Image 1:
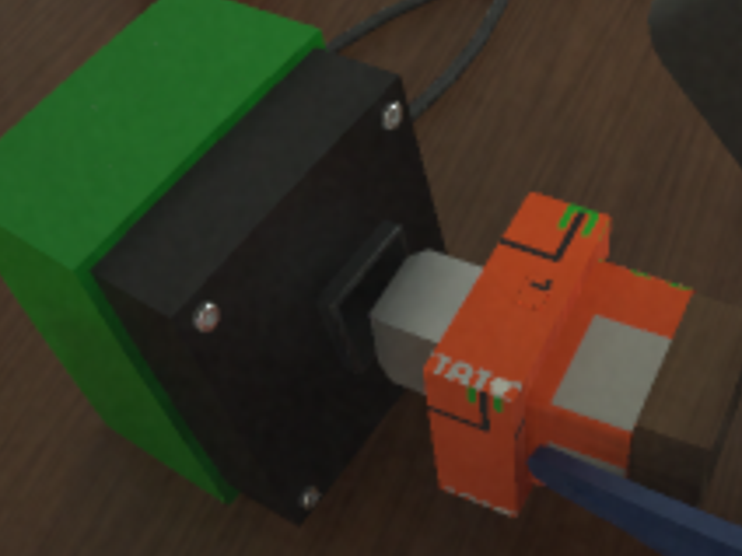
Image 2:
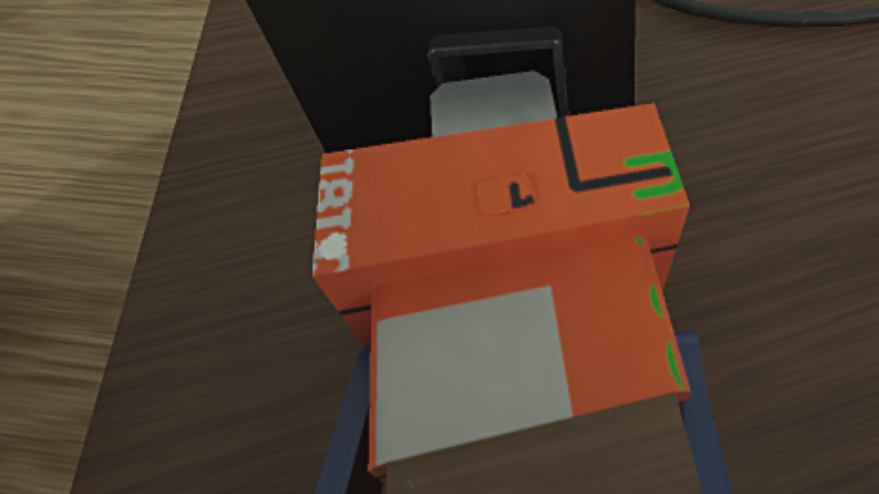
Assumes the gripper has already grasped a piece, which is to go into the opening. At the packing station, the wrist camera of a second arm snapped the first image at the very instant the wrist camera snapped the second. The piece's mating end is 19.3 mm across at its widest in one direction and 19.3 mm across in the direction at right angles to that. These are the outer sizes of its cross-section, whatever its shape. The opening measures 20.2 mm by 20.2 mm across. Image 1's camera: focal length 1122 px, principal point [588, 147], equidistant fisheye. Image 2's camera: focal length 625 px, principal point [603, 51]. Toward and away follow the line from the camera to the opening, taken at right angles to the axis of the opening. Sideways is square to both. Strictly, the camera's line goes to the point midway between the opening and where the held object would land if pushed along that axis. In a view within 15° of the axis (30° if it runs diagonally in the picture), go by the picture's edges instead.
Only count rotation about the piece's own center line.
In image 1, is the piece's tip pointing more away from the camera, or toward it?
away
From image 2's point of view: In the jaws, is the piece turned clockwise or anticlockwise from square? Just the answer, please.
clockwise
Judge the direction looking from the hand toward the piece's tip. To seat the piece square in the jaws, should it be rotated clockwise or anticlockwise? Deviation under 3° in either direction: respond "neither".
anticlockwise
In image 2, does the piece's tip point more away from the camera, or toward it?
away
